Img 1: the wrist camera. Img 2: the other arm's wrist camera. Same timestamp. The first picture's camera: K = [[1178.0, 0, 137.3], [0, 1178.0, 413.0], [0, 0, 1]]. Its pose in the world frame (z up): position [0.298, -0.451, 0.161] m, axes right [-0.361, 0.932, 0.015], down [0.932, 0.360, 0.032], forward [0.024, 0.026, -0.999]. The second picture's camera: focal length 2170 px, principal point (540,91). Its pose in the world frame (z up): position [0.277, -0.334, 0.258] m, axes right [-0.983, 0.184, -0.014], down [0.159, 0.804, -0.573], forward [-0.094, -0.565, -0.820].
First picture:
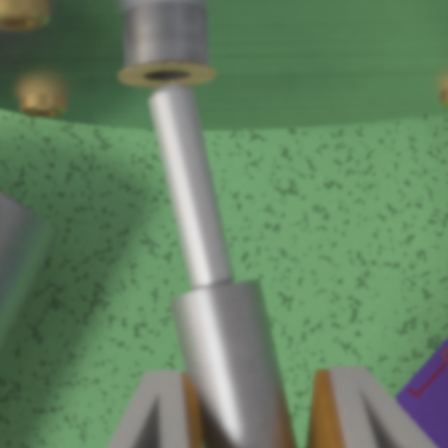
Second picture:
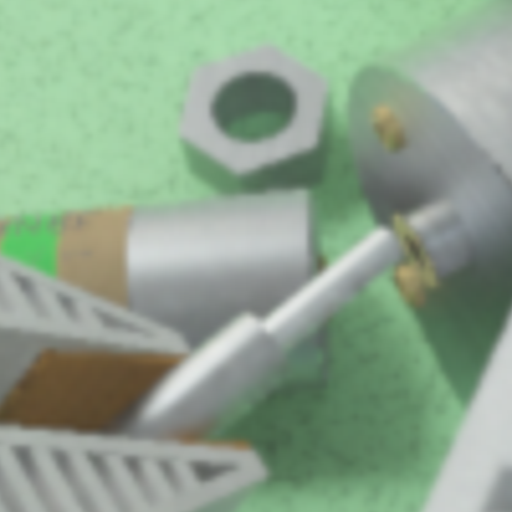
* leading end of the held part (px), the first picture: (169,89)
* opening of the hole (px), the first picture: (167,75)
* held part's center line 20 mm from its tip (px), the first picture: (219,312)
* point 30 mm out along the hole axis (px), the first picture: (174,403)
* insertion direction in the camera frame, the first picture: [-0.02, -1.00, -0.03]
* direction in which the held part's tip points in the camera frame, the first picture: [-0.22, -0.97, -0.02]
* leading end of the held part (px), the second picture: (393,240)
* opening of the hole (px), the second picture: (415,251)
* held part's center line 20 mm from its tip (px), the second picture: (251,356)
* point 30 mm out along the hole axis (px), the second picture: (172,387)
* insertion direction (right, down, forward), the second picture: [0.84, -0.46, 0.30]
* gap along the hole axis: 2.4 mm
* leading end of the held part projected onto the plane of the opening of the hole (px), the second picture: (412,230)
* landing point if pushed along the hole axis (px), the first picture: (168,62)
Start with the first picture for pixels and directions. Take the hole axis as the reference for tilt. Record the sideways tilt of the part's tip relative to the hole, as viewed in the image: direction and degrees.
Left, 12°
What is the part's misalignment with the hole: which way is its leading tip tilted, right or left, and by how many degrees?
Left, 12 degrees
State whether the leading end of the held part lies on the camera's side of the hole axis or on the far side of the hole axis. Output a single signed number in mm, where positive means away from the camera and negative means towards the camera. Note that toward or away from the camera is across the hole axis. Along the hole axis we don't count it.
-4.5
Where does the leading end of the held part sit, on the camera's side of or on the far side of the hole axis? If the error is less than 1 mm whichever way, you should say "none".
camera's side
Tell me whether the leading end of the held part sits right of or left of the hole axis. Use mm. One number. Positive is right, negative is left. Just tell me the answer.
+0.2
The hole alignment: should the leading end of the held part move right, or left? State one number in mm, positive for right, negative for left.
-0.2
